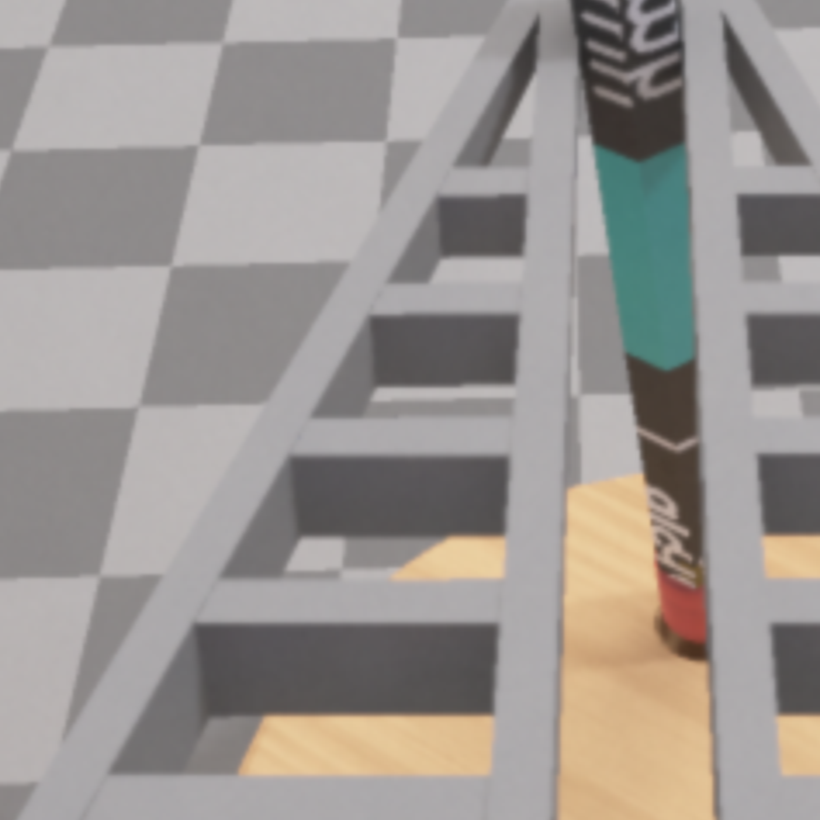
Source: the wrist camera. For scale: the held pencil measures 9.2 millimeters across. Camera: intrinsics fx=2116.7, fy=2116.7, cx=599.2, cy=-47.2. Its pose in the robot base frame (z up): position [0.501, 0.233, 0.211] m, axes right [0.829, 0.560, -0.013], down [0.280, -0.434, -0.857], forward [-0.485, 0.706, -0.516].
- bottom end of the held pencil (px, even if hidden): (705, 607)
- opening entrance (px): (704, 622)
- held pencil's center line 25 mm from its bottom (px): (686, 467)
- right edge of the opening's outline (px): (750, 624)
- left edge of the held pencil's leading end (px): (671, 607)
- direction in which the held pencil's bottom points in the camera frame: [0.10, 0.75, 0.66]
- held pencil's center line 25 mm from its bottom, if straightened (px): (708, 431)
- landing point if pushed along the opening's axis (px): (704, 622)
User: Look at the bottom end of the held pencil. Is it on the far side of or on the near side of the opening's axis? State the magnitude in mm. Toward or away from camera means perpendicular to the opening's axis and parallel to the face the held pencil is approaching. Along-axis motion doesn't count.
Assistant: 0 mm
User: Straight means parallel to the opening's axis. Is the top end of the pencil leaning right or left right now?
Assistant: Left
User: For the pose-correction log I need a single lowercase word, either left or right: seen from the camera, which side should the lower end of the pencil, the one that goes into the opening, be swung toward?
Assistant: left
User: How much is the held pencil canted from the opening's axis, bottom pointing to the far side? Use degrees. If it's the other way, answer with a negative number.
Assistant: 10
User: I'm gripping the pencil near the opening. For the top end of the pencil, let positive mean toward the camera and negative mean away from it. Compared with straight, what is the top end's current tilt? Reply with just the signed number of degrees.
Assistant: 10
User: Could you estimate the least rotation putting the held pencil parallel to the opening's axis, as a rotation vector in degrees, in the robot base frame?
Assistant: [-11, -1, 0]
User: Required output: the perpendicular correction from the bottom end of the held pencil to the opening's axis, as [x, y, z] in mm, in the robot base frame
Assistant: [0.0, 0.0, 0.0]
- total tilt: 11°
